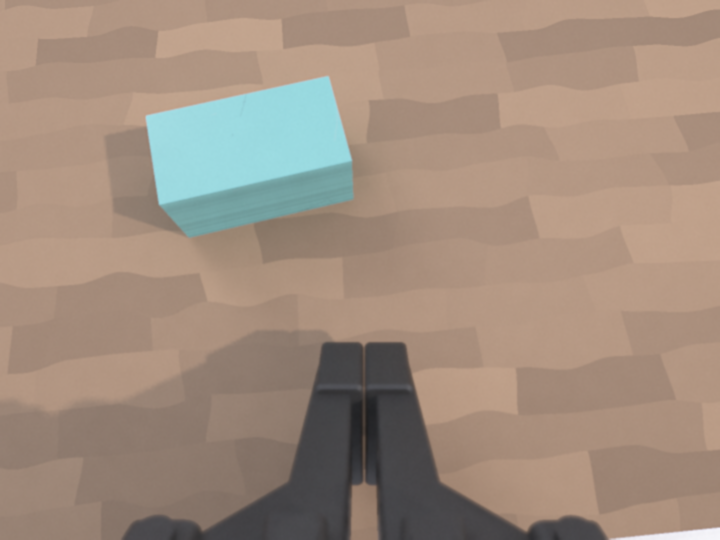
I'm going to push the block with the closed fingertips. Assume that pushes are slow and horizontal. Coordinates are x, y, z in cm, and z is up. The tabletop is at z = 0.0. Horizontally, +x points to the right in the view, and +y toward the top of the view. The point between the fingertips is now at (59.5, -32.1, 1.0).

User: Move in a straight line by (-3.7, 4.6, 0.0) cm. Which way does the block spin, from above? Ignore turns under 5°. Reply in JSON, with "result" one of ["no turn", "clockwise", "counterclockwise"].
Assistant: {"result": "clockwise"}
